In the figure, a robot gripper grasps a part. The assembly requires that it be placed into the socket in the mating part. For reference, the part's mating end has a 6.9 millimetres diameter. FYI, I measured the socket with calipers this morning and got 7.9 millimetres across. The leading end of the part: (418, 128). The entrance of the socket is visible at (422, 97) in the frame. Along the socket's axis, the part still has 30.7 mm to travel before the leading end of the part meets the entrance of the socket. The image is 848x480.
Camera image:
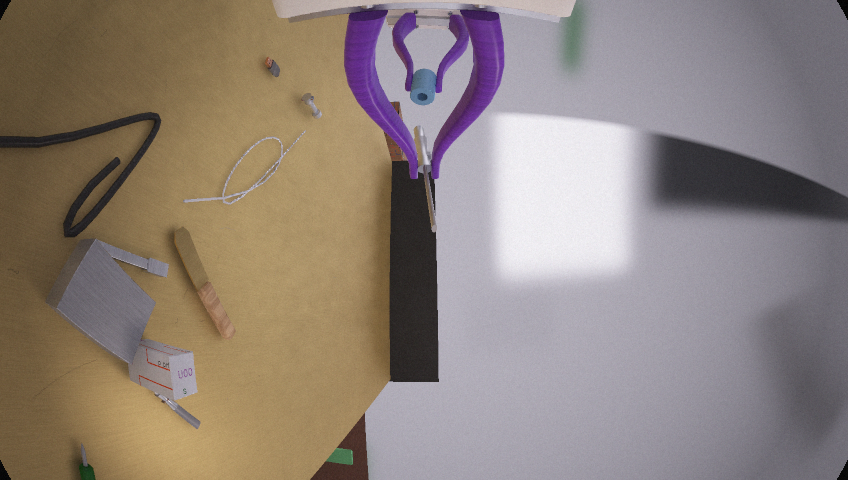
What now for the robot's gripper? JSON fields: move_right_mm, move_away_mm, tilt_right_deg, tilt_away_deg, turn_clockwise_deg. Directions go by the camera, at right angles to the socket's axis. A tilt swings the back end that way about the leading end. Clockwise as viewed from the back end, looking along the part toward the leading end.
{"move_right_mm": -0.4, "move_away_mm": -2.0, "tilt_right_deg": -12, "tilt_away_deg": 4, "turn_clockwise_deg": 0}
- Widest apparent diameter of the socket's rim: 11 px
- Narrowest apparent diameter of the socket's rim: 8 px
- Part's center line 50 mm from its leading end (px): (428, 189)
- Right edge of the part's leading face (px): (423, 128)
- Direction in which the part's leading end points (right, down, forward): [-0.12, -0.92, 0.38]
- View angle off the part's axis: 46 degrees
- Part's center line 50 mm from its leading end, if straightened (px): (410, 192)
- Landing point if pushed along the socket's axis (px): (422, 98)
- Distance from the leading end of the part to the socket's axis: 2.0 mm
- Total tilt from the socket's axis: 12 degrees
